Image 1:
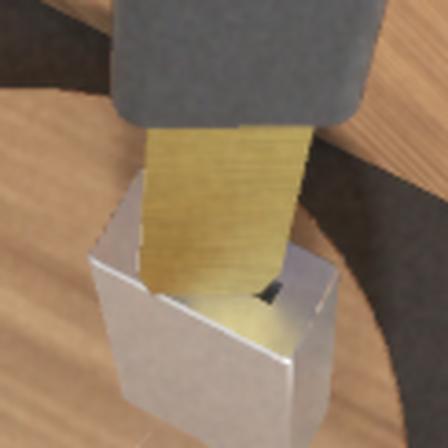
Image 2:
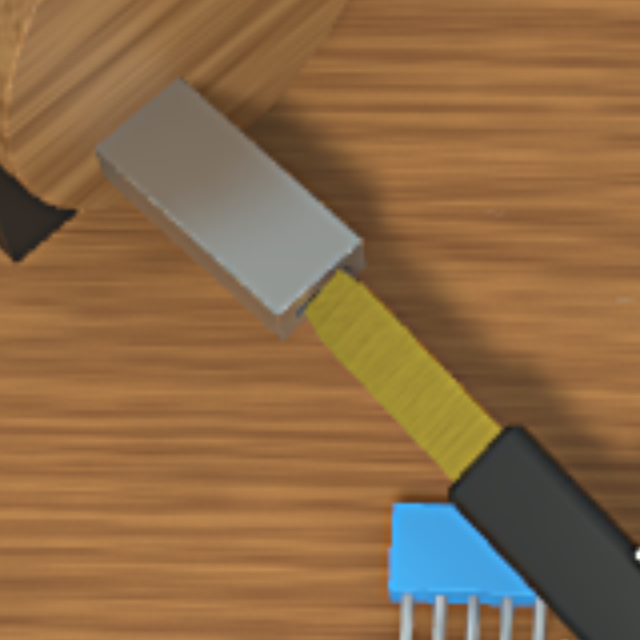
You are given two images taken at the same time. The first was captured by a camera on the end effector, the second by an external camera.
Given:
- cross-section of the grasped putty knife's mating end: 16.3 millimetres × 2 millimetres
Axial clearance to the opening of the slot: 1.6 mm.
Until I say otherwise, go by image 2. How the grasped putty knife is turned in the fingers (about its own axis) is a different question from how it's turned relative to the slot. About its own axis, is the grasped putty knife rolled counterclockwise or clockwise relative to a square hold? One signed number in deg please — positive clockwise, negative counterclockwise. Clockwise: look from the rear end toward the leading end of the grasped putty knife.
-3

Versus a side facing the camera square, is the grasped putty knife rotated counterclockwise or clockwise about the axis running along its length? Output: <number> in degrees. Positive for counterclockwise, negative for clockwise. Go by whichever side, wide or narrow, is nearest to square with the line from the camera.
+15

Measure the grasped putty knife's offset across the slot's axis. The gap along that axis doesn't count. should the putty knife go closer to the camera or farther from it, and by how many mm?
farther from the camera, 4.1 mm

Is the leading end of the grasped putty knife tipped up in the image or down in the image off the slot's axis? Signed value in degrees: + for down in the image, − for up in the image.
-4

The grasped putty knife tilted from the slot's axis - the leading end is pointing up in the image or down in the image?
Up

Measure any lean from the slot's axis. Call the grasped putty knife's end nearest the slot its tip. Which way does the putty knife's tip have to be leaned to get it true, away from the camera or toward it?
Away

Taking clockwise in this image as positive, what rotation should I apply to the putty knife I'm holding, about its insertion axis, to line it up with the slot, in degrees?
+30°
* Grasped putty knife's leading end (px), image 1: (205, 291)
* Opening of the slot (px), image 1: (213, 262)
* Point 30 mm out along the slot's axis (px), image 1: (206, 171)
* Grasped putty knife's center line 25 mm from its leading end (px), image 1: (217, 207)
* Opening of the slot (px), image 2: (322, 291)
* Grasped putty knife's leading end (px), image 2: (322, 290)
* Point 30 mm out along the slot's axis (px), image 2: (413, 373)
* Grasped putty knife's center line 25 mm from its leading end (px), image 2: (394, 366)
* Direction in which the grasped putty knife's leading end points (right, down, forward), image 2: [-0.67, -0.71, 0.20]
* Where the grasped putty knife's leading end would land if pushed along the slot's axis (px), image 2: (317, 286)
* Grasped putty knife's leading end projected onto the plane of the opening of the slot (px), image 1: (206, 295)

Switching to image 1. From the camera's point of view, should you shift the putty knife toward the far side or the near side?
The far side

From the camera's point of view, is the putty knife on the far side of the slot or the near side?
The near side
